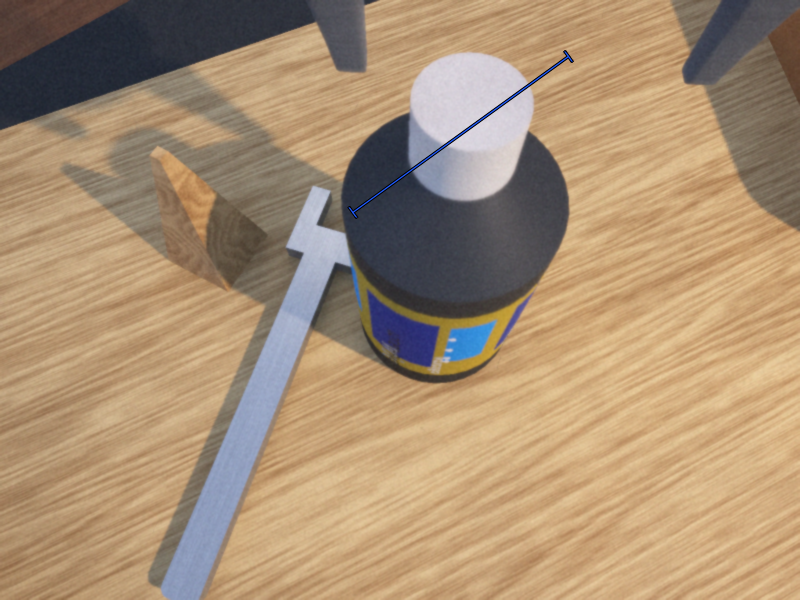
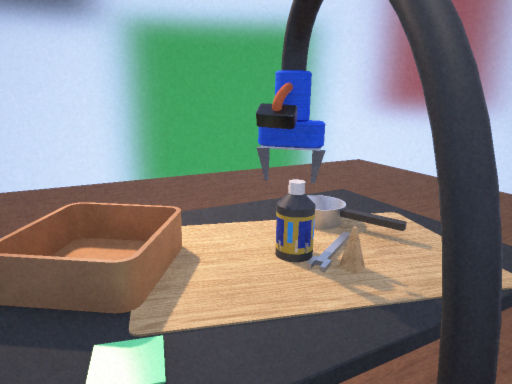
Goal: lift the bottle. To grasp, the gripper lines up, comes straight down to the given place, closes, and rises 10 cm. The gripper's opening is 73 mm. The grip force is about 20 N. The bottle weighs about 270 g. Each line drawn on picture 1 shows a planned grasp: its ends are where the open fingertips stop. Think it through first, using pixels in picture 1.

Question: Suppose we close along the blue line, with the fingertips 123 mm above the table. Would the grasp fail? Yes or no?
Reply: Open fingertips: (352, 212) and (568, 56)
Way in: clear.
The fingers overlap it by 12 mm from their tips.
Width at the pads: 27 mm
Once gripped, the pads press on it head-on.
Weight: about 270 g
Center of mass: (444, 255), 1 mm horizontally from the middle of where it's gripped
The pads can hold that.
Answer: No
